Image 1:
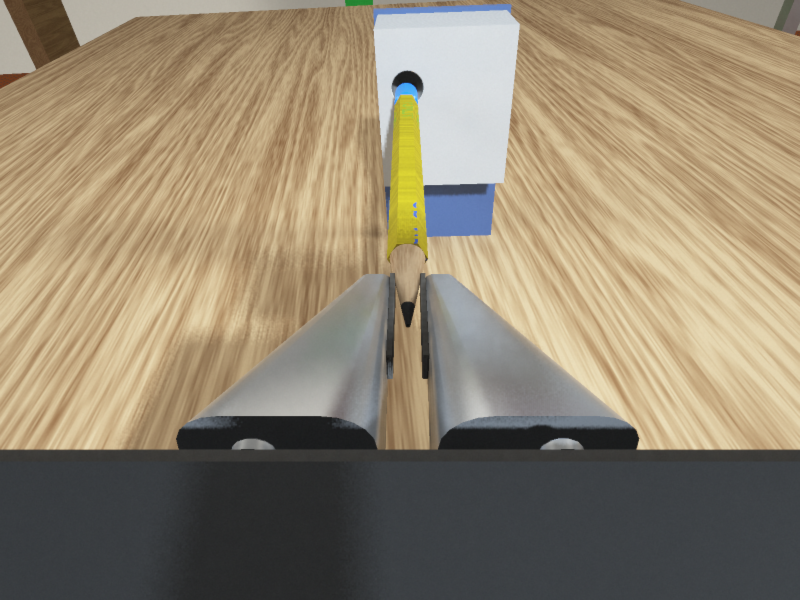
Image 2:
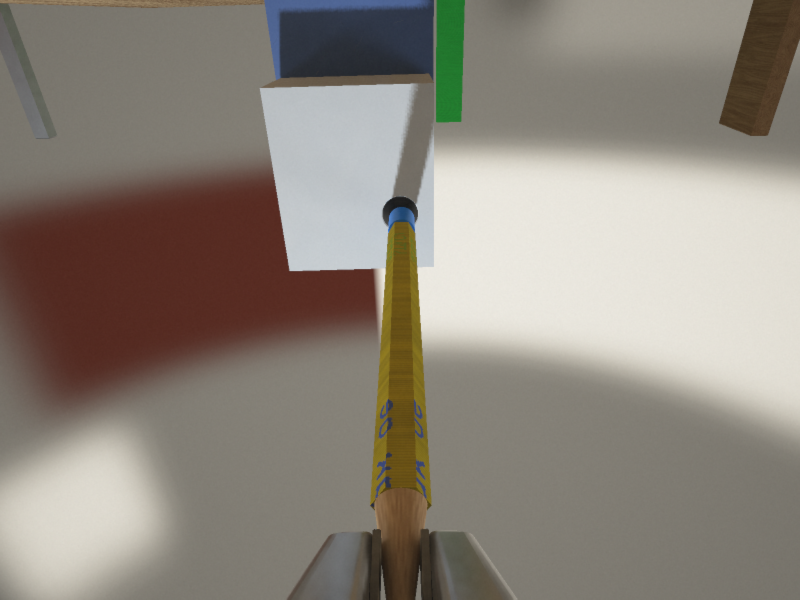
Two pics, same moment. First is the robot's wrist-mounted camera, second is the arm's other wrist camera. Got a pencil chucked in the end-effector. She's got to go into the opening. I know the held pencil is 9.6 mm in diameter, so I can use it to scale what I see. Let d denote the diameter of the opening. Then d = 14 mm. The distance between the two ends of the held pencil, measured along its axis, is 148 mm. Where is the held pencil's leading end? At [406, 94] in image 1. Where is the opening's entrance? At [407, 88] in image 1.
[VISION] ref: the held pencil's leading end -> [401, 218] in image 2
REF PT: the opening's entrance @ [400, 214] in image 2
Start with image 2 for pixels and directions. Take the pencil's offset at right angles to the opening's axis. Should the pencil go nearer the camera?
No

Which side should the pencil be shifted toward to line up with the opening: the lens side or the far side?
the far side

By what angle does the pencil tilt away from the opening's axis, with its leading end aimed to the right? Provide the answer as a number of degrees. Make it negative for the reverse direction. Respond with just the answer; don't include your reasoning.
0.3
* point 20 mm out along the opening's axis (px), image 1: [407, 102]
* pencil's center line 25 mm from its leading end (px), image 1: [406, 113]
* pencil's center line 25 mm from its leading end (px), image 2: [401, 245]
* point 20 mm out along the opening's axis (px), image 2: [400, 233]
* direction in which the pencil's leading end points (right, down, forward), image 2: [-0.01, -0.50, 0.86]
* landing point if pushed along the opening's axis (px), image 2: [401, 212]
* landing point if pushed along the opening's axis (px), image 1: [406, 89]

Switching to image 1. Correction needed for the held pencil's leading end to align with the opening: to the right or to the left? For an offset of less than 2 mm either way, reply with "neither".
neither
